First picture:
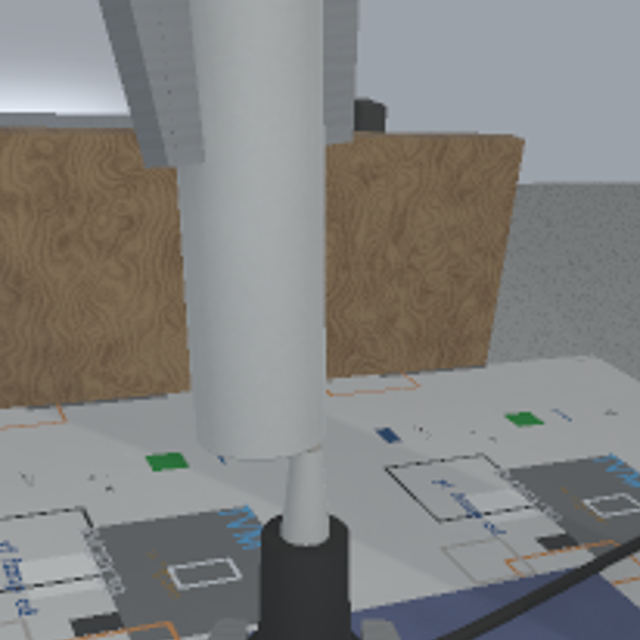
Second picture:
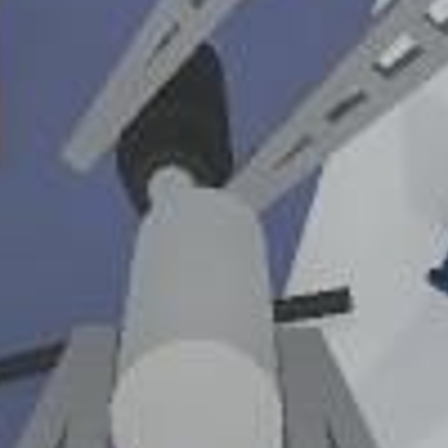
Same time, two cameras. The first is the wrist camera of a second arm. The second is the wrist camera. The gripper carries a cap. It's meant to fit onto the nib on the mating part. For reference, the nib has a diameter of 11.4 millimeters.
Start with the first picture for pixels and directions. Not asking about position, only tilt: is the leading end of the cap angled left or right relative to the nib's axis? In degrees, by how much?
right, 1 deg
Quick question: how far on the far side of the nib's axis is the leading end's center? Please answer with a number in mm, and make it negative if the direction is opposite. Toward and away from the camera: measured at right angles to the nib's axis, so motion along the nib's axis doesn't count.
+1
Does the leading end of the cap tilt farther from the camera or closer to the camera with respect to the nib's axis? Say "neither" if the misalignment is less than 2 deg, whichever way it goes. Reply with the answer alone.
closer
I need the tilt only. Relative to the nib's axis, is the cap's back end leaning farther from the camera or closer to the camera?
farther
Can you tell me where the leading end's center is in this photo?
(260, 434)
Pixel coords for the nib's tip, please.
(306, 446)
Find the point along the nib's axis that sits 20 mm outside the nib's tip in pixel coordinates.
(308, 268)
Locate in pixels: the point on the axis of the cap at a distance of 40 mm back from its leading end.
(246, 42)
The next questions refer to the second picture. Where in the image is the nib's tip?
(170, 213)
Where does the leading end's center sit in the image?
(201, 248)
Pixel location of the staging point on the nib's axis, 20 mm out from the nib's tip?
(166, 264)
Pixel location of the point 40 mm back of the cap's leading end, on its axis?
(196, 397)
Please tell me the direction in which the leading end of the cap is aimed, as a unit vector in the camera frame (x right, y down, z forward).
[0.02, -0.26, 0.97]
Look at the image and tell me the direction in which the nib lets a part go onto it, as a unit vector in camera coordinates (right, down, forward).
[0.01, -0.21, 0.98]
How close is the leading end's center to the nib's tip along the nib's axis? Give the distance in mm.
1 mm
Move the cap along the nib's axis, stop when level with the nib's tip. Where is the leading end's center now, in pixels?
(200, 245)
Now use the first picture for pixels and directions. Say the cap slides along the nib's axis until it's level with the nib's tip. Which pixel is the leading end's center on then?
(260, 443)
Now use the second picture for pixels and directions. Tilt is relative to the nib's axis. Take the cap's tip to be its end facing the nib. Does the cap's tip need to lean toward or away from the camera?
It needs to lean away from the camera.
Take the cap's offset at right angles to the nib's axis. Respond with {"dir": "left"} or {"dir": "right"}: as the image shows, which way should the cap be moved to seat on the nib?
{"dir": "left"}
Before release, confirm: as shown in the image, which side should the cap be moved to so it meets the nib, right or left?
Left
